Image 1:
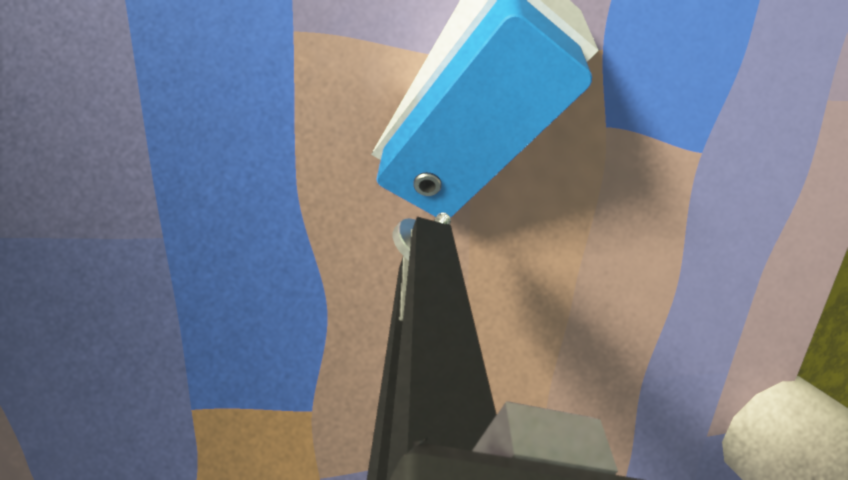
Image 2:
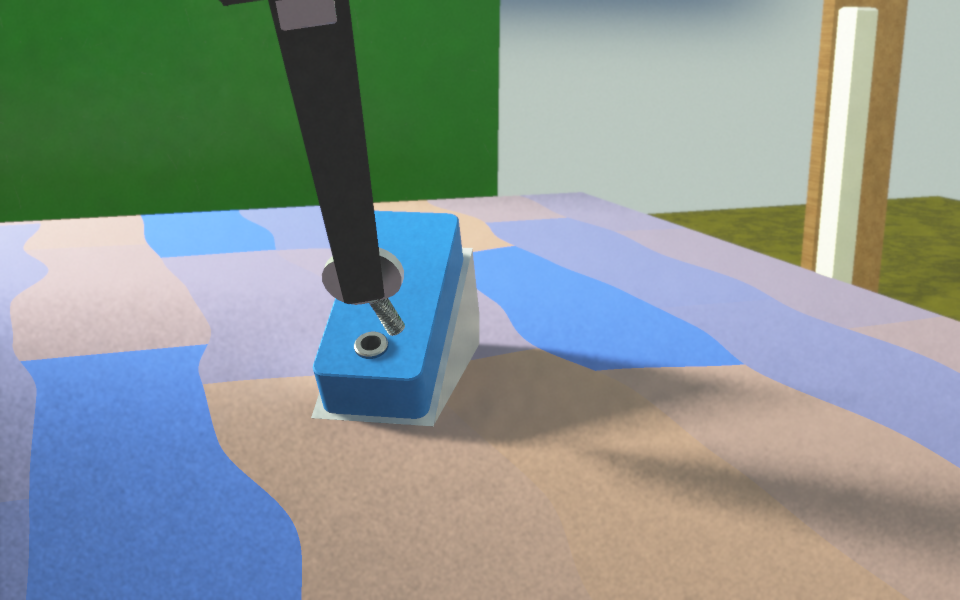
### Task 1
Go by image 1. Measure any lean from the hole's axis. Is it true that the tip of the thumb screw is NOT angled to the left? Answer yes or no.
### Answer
yes
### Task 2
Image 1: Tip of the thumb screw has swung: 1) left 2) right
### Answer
2
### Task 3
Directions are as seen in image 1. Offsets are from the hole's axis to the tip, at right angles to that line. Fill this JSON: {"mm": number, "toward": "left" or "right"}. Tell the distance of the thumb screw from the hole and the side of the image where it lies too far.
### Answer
{"mm": 6.1, "toward": "right"}
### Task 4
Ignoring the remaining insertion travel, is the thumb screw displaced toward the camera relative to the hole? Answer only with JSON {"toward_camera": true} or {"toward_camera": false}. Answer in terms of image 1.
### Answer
{"toward_camera": false}
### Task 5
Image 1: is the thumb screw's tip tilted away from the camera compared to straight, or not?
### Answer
yes
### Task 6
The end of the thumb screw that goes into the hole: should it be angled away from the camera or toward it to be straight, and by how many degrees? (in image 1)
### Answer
Toward the camera, 15°
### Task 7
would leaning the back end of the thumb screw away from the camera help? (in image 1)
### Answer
yes
